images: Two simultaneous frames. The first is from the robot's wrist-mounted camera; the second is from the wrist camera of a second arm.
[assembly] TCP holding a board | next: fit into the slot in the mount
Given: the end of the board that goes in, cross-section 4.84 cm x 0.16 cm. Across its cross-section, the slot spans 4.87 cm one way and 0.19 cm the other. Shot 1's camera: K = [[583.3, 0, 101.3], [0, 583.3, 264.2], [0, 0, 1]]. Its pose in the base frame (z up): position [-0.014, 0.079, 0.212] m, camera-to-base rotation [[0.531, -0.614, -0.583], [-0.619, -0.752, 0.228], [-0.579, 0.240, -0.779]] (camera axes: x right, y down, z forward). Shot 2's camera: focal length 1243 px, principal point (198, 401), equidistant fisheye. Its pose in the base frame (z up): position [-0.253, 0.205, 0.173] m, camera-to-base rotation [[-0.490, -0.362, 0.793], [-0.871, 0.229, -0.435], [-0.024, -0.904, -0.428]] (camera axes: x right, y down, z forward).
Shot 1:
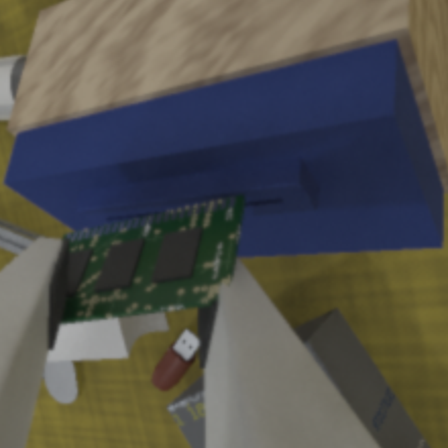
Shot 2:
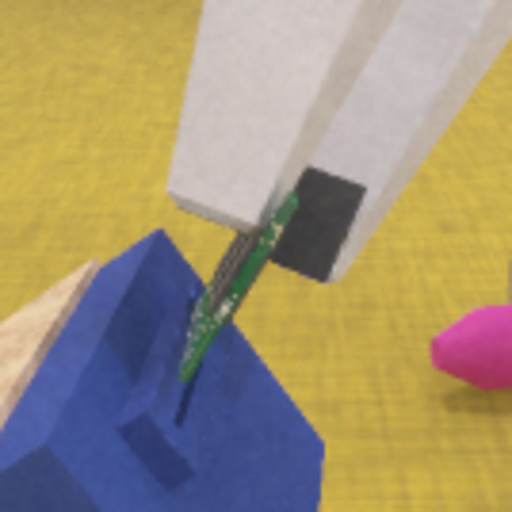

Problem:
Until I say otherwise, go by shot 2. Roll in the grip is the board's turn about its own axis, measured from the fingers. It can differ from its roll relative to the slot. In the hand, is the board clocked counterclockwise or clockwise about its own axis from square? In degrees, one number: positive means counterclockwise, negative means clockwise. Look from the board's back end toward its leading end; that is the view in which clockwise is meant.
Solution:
30
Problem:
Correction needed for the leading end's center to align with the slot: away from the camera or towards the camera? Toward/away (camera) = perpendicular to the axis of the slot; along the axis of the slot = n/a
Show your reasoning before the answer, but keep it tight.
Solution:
Shot 2: leading end at (190, 341), slot at (197, 364)
Shot 1: leading end at (147, 217), slot at (185, 210)
Let g be the gap along the axis, d the offset away from shot 2's camera, and s the offset downward in shot 2
s ≈ -4.0 mm
In shot 2 it looks 1.1 mm out along the axis: 0.94 g + 0.34 d = 1.1
In shot 1 it looks -8.6 mm across the axis (right is positive): 0.96 d + 0.29 s = -8.6
Solving: g = 4.0 mm, d = -7.8 mm
=> Away
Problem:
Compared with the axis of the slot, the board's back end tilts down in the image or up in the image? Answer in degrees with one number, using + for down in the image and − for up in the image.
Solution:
-25
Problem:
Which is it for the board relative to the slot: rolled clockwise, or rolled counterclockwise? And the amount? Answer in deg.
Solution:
2 deg clockwise
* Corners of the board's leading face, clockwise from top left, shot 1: (65, 233), (241, 194), (244, 199), (68, 237)
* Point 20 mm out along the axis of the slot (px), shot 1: (172, 287)
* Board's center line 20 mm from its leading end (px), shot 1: (128, 275)
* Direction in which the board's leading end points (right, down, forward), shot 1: [0.26, -0.69, 0.67]
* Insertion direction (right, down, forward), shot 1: [0.19, -0.93, 0.31]
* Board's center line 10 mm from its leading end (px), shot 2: (221, 291)
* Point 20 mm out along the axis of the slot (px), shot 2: (291, 305)
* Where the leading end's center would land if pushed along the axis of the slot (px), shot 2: (172, 353)
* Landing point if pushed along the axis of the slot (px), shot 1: (150, 202)
